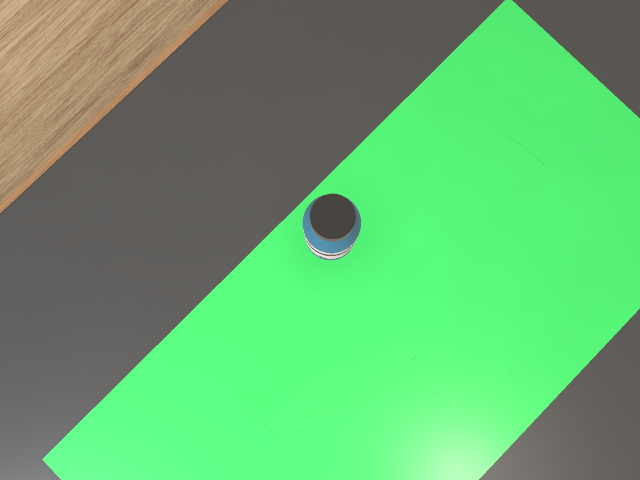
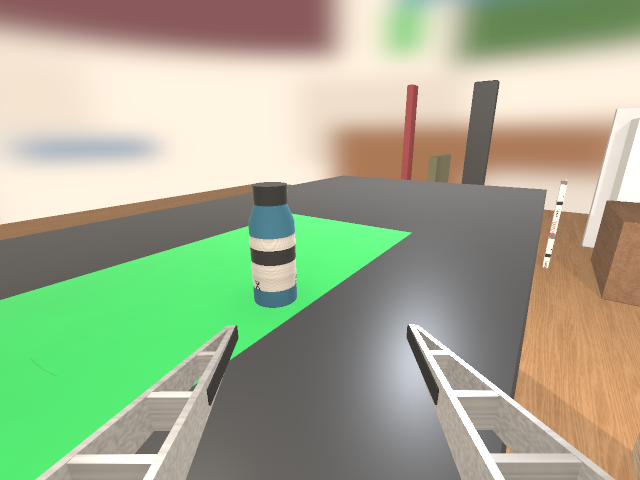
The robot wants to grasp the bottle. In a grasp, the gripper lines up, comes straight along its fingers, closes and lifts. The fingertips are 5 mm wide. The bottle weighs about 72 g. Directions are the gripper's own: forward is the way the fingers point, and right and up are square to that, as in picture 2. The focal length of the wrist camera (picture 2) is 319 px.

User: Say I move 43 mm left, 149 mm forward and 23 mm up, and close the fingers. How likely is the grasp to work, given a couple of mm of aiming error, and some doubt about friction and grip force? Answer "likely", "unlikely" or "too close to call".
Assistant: too close to call

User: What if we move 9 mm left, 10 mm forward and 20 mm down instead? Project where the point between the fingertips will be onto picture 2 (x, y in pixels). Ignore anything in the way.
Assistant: (300, 357)

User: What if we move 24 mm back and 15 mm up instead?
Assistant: (322, 334)

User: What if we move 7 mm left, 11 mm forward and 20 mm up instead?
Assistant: (303, 270)

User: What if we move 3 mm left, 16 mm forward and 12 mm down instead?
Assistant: (314, 334)
